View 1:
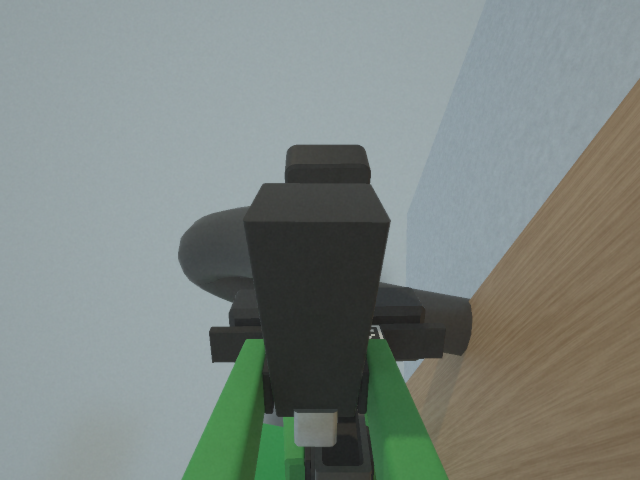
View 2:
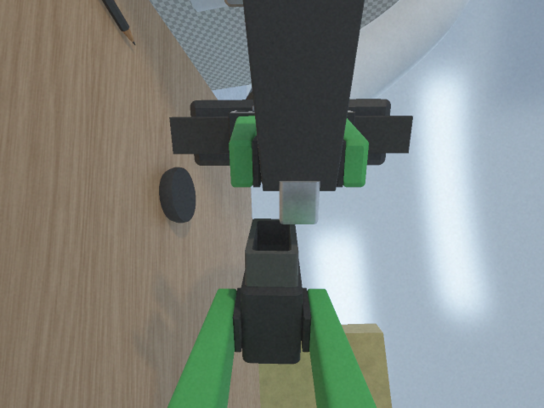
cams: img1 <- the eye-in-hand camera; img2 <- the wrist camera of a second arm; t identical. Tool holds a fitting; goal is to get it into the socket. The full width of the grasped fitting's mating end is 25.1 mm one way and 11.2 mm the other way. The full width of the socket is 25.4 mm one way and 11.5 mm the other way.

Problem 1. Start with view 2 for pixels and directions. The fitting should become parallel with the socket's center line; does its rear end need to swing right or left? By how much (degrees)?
Right, 1 degree
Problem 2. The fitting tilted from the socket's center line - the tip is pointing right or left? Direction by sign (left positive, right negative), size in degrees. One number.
-1
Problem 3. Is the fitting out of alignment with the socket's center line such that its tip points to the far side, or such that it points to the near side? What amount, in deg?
Far side, 1 degree
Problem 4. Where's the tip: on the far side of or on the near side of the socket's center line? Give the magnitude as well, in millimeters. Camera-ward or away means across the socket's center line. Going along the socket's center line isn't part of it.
Far side, 1.3 mm
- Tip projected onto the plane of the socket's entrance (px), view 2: (296, 232)
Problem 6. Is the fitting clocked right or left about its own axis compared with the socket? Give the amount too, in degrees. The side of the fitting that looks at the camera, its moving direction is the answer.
0 degrees
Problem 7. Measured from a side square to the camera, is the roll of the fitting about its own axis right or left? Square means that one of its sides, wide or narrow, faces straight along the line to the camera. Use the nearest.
Right
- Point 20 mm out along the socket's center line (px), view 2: (272, 173)
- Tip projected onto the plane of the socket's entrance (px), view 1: (315, 429)
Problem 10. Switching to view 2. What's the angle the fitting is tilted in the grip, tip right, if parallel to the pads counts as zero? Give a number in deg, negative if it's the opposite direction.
0
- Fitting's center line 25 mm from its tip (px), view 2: (298, 130)
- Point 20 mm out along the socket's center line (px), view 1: (342, 375)
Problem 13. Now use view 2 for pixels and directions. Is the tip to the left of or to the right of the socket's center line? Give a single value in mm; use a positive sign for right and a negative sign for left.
7.6
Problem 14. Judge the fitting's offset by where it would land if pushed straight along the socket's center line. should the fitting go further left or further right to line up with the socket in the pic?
further left
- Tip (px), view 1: (315, 410)
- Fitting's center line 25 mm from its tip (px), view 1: (316, 340)
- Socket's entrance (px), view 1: (340, 426)
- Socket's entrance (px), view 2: (272, 233)
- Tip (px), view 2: (296, 210)
